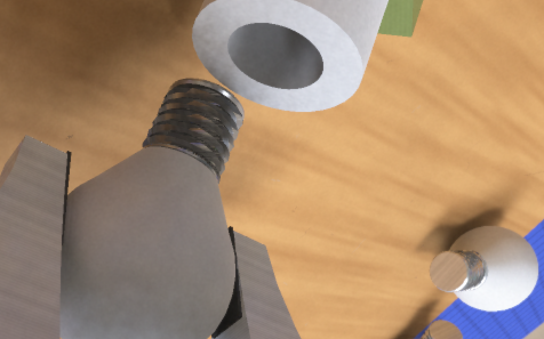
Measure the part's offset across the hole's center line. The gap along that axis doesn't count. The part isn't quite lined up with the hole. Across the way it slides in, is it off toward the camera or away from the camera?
away

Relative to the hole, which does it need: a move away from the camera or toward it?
toward

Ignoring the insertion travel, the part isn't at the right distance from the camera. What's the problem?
It's too far from the camera.

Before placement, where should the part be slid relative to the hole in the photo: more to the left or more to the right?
It should be slid more to the right.
